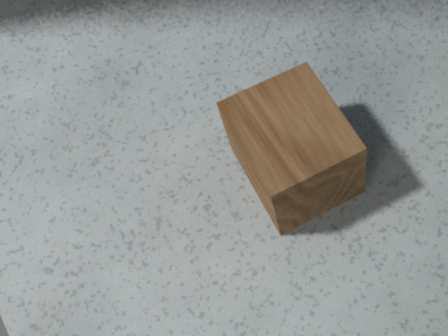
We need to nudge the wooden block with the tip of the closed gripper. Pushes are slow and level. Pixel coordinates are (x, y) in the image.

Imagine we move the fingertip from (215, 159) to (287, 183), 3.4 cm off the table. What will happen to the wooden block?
It slides, and turns counterclockwise by about 25° (seen from above).
